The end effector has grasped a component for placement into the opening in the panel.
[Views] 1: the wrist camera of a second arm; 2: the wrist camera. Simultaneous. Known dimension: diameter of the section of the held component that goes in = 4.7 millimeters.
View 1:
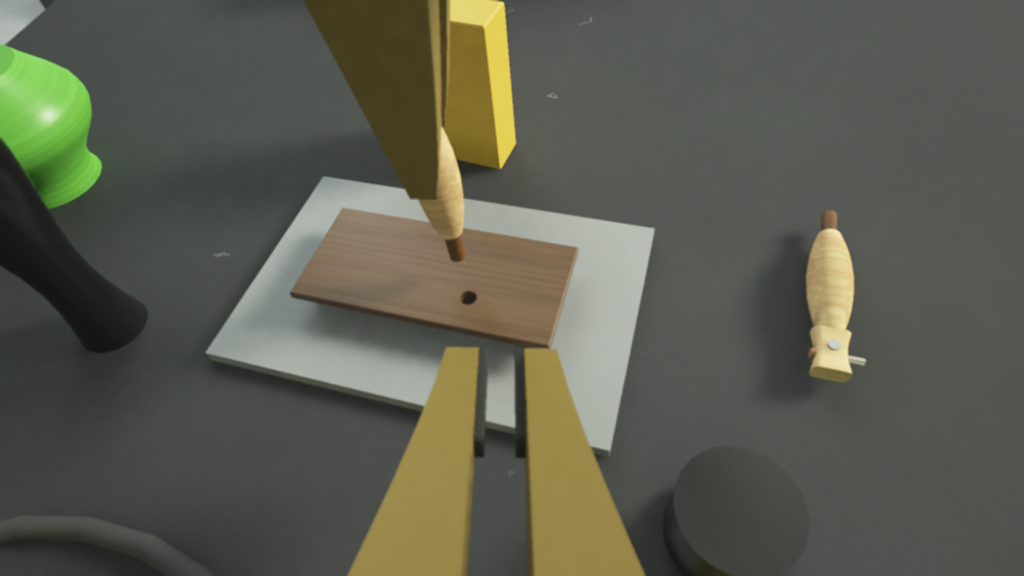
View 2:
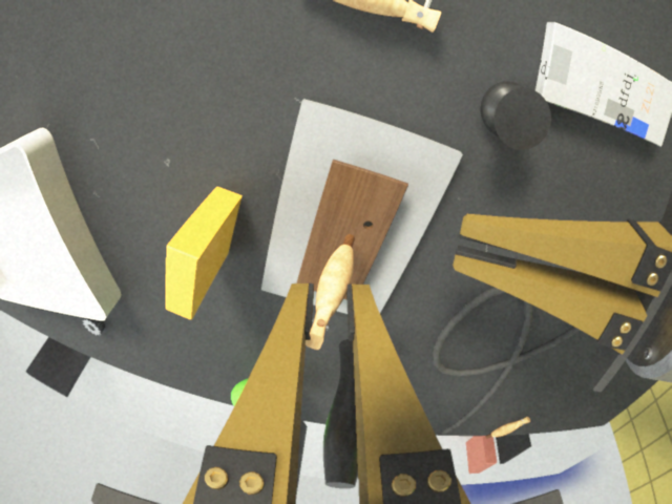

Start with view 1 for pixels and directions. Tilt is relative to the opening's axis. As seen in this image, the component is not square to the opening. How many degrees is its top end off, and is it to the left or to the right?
3 degrees, to the left

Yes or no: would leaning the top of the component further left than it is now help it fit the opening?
no

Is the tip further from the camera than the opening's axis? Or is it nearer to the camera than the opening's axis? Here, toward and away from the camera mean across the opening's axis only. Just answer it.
further

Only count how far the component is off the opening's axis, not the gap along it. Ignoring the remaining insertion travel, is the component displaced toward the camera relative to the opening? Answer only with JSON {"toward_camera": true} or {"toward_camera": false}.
{"toward_camera": false}

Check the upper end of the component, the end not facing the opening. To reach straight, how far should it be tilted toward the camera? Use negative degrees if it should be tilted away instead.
10°

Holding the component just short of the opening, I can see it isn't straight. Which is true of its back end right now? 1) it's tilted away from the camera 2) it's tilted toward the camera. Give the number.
1

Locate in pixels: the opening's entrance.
(468, 297)

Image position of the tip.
(458, 257)

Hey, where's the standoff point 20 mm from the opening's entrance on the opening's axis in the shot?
(459, 253)

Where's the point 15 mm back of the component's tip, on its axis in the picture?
(446, 216)

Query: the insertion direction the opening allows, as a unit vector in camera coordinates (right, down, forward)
[0.07, 0.60, 0.80]

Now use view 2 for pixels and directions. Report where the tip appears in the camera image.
(350, 237)

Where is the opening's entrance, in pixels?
(368, 225)

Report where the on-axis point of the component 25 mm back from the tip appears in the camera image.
(337, 273)

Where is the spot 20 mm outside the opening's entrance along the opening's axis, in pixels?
(367, 248)

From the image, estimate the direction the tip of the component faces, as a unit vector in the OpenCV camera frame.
[0.24, -0.64, 0.73]

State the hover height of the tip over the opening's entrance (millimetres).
9 mm

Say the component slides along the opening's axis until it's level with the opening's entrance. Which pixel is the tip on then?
(351, 228)

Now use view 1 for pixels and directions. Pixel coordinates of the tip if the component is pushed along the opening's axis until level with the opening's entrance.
(462, 275)
